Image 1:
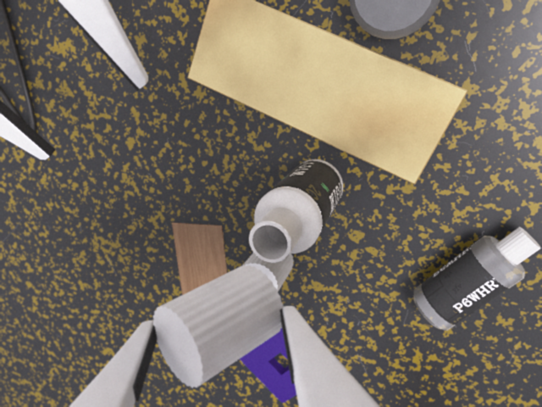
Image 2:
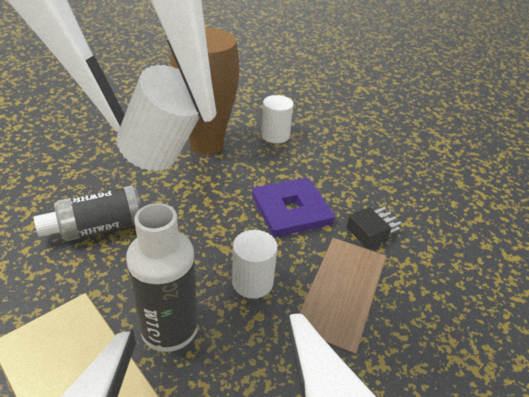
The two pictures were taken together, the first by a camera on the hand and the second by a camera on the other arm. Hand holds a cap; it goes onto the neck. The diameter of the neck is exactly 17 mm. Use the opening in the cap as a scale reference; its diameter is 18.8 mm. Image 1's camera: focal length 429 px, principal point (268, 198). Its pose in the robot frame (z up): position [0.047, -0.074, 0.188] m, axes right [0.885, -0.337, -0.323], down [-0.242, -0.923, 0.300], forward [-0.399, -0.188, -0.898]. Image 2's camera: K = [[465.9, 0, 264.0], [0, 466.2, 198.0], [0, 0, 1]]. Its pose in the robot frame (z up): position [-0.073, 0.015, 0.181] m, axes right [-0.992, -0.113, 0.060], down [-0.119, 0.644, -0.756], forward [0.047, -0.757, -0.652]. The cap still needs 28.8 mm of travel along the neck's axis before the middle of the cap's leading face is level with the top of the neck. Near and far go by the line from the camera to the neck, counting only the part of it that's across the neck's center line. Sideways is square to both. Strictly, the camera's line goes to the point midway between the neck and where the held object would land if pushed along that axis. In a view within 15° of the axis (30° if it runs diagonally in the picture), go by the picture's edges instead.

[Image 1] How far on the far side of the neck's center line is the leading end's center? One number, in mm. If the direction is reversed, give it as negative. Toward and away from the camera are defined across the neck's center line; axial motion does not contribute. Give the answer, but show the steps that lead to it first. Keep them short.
Image 1: leading end at (257, 300), neck at (269, 242)
Image 2: leading end at (147, 146), neck at (155, 216)
Let g be the gap along the axis, d the offset away from image 1's camera, and s the offset to the right in image 1
s ≈ 8.3 mm
In image 1 it looks 16.5 mm out along the axis: 0.5 g + 0.86 d - 0.04 s = 16.5
In image 2 it looks 27.1 mm out along the axis: 0.74 g + 0.18 d + 0.65 s = 27.1
Solving: g = 28.6 mm, d = 2.9 mm
So: 2.9
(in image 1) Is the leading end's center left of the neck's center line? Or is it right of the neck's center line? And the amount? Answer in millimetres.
Right, 8.3 mm
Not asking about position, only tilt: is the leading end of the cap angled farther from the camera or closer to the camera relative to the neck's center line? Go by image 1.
Closer
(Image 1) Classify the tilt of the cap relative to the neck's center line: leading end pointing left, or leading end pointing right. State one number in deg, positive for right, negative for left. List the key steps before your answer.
Leading end at (257, 300)
30 mm back along its center line: (176, 346)
If it were straight, that would be at (216, 360)
The difference has a component of 40.4 px left
At about 3.84 px/mm, that's 40.4 / 3.84 = 10.5 mm
Its tail end leans asin(10.5 / 30) = 20° that way, so its leading end points right
So: 20
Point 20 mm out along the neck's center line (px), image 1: (250, 266)
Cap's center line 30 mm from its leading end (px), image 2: (173, 90)
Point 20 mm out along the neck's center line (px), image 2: (150, 178)
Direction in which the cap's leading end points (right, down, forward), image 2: [-0.47, 0.55, 0.69]
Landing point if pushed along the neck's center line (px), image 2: (154, 202)
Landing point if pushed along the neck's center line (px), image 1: (283, 260)
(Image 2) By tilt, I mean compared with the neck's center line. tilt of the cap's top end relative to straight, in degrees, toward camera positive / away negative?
+16°
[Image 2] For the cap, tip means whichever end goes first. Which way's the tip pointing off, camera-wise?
Away from the camera.
